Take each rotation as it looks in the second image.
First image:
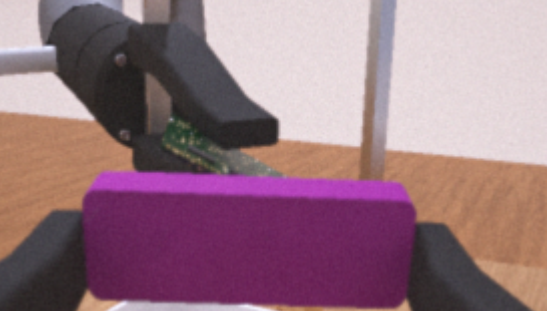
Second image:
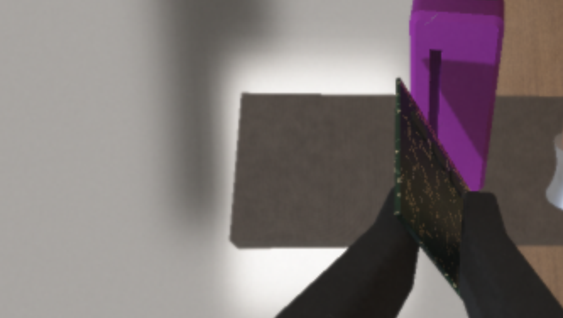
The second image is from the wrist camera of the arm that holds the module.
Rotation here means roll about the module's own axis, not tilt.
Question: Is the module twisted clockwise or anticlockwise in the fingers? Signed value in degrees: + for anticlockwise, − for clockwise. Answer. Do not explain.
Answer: 28

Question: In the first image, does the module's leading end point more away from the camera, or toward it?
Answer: Toward

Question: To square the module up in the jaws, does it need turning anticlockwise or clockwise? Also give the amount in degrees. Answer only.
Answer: 28° clockwise

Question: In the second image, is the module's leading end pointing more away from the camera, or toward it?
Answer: Away
